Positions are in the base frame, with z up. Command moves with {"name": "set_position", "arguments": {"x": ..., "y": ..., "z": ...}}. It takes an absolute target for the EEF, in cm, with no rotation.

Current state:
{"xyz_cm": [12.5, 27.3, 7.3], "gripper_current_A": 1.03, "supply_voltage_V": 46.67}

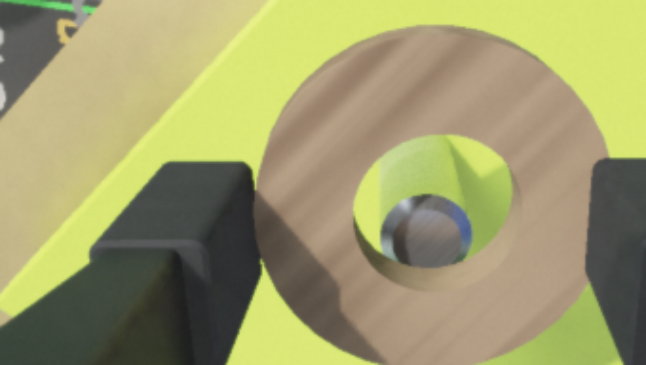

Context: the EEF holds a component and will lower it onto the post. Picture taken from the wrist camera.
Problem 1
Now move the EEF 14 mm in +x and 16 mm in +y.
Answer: {"name": "set_position", "arguments": {"x": 13.9, "y": 28.9, "z": 7.3}}
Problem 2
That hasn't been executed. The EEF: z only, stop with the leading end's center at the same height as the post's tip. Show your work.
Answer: Now at [12.5, 27.3, 7.3]
Move by [0.0, 0.0, -0.5]
x: 12.5 + 0.0 = 12.5
y: 27.3 + 0.0 = 27.3
z: 7.3 - 0.5 = 6.8
Answer: {"name": "set_position", "arguments": {"x": 12.5, "y": 27.3, "z": 6.8}}
